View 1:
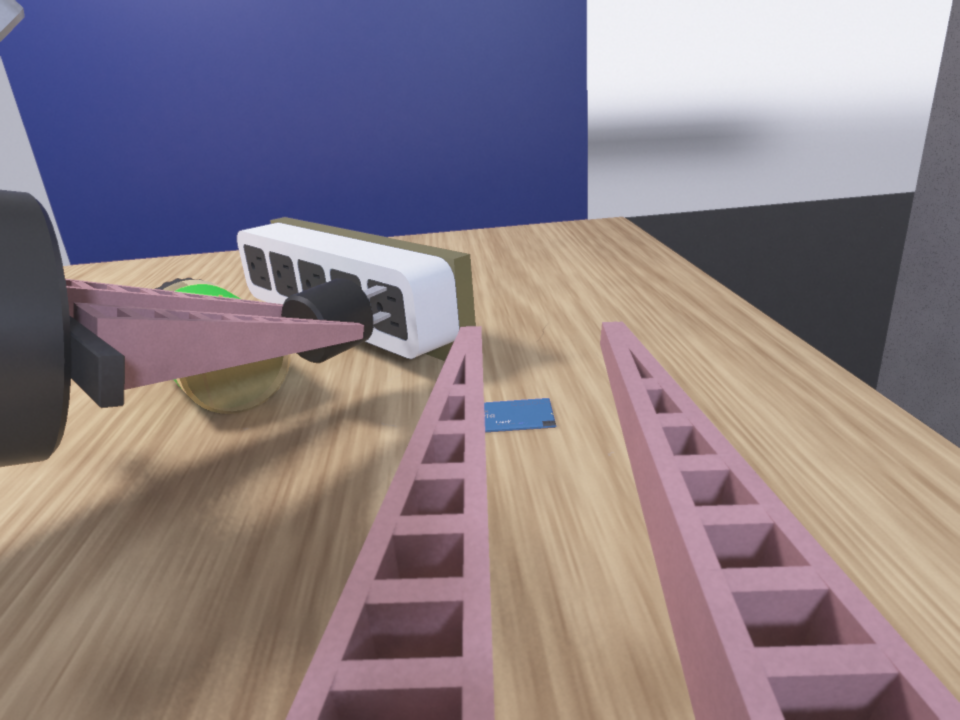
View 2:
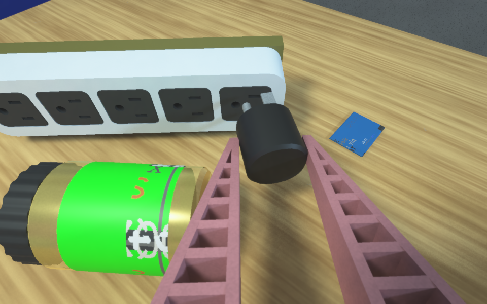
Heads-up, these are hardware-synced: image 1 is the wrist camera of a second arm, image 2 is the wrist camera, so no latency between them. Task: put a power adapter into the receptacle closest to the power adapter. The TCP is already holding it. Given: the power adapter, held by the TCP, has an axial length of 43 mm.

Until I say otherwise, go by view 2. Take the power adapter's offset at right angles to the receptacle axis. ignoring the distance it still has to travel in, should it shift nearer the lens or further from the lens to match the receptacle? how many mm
further from the lens, 8.6 mm
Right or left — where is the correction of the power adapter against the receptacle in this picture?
Left
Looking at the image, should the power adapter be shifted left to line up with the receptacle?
Yes
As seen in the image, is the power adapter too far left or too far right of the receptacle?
Too far right
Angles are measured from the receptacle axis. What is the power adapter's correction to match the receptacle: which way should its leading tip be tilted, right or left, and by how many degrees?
Right, 10 degrees
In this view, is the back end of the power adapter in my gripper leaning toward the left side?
No
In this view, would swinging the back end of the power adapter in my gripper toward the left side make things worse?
No
